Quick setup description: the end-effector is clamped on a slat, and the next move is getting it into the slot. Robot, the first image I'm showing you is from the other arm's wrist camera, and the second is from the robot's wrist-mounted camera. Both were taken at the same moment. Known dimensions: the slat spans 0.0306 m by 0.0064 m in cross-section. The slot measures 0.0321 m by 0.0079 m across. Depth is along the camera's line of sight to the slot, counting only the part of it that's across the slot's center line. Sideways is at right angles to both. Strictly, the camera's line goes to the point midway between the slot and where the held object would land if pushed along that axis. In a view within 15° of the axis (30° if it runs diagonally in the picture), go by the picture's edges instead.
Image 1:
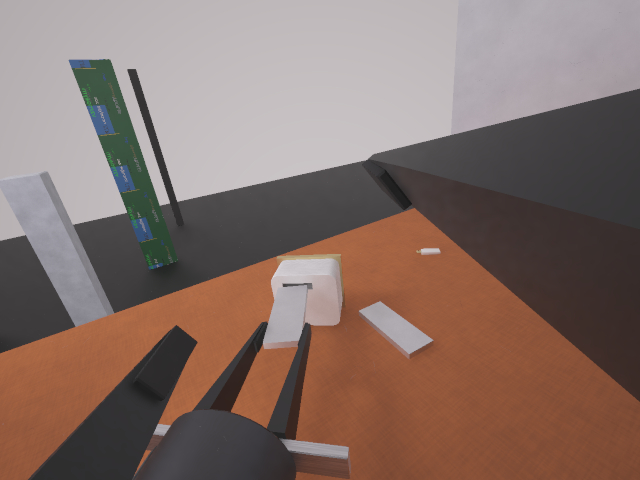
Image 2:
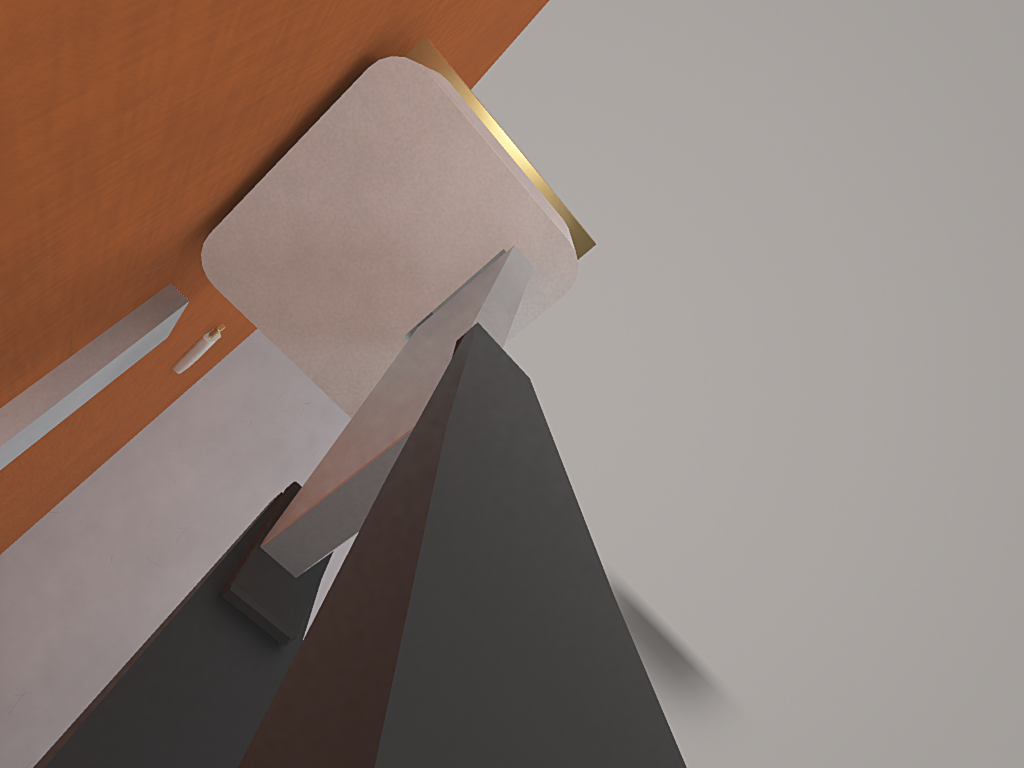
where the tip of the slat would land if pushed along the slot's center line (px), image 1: (293, 286)
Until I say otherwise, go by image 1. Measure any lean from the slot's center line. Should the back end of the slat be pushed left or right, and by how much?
Left, 6.9°
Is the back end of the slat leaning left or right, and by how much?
Right, 6.9°
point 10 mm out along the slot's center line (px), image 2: (458, 318)
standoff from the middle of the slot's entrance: 3.5 mm
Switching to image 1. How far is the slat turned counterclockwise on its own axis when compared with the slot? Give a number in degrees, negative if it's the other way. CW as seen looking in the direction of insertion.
0.1
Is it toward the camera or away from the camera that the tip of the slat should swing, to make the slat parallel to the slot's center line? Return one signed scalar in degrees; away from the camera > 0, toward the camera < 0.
-2.7
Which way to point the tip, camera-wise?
Toward the camera.
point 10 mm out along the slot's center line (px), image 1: (295, 291)
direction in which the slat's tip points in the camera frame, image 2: [0.13, -0.43, 0.89]
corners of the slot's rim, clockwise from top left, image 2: (402, 337), (503, 248), (526, 274), (425, 360)
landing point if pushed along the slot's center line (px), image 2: (475, 294)
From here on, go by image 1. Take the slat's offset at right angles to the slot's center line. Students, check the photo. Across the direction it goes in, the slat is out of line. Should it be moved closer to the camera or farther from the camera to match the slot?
Closer
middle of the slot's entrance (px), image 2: (463, 306)
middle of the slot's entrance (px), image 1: (297, 286)
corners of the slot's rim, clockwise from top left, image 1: (282, 283), (312, 283), (312, 289), (283, 290)
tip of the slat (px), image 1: (293, 288)
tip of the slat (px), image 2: (473, 298)
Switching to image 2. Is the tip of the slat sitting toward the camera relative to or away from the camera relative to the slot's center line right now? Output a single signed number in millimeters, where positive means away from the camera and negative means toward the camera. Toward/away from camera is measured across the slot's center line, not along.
-3.7
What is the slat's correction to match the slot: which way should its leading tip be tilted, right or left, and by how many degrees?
Left, 4.2 degrees
